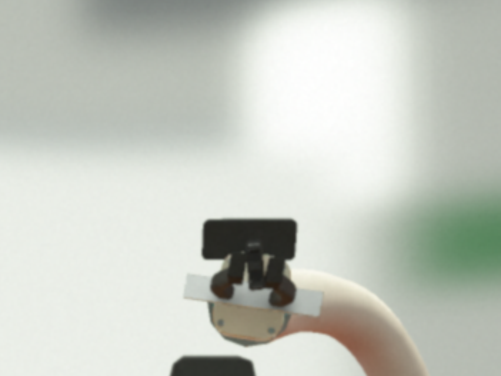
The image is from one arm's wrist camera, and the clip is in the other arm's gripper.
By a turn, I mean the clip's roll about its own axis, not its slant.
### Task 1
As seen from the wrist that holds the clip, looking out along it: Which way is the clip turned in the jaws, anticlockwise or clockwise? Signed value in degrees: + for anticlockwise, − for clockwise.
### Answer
-13.3
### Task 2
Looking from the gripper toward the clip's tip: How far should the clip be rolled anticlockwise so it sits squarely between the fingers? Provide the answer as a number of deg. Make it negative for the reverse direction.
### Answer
13.3
